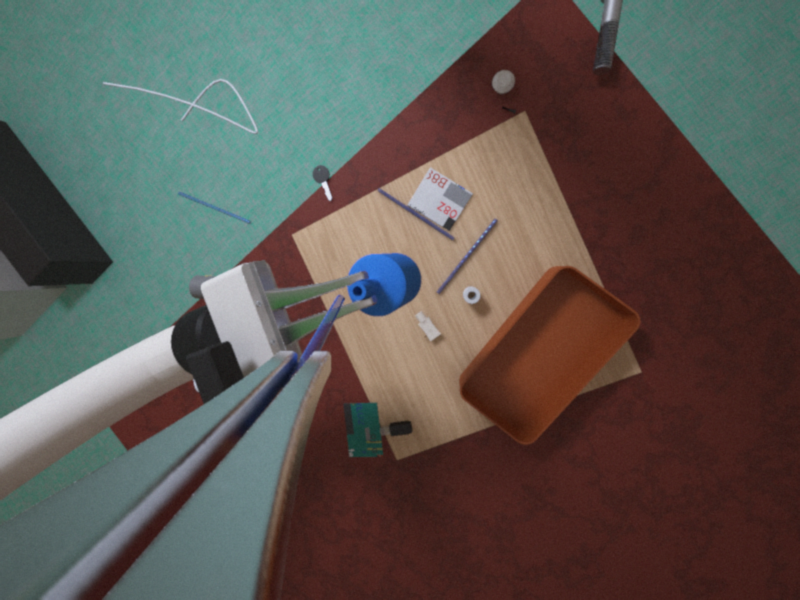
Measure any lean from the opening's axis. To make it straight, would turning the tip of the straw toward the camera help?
Yes

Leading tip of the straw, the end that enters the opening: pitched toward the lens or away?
Away

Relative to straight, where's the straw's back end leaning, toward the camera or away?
It's leaning toward the camera.

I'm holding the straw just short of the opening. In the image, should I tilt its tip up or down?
Down

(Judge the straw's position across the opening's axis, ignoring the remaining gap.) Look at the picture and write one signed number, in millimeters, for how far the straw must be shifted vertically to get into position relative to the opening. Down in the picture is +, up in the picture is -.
-1.4 mm
